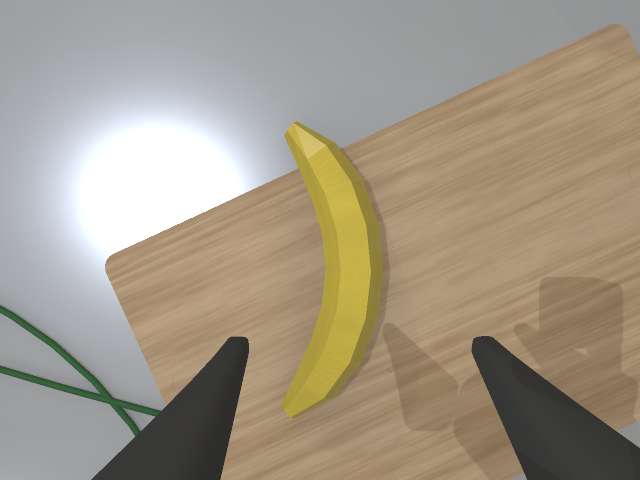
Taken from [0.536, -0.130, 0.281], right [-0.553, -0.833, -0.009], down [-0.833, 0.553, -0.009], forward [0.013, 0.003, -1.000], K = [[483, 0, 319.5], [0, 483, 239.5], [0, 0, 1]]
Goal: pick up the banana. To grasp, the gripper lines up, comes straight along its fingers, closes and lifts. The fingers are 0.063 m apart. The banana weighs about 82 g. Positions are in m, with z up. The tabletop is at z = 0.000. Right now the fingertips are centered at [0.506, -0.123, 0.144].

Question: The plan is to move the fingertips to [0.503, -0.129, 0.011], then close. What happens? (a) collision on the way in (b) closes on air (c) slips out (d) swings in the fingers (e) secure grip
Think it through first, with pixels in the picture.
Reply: Open fingertips: [297, 293] and [410, 293]
Their height above the table: 0.011 m
Way in: clear.
The fingers overlap it by 0.019 m from their tips.
Width at the pads: 0.031 m
Once gripped, the pads press on it about 5° from head-on.
Weight: about 82 g
Center of mass: [338, 270]
The pads can hold that.
Answer: e

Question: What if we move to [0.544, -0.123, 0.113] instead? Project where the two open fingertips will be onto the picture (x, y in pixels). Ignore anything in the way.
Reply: [202, 236] and [384, 235]

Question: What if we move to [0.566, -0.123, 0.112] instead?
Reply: [170, 184] and [349, 184]

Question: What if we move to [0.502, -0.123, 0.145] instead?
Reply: [256, 359] and [482, 359]

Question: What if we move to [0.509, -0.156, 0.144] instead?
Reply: [340, 272] and [564, 272]

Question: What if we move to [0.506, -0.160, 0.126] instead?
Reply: [353, 270] and [551, 269]

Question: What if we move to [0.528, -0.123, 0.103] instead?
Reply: [234, 273] and [405, 273]

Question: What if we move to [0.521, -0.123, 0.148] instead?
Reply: [216, 302] and [445, 302]
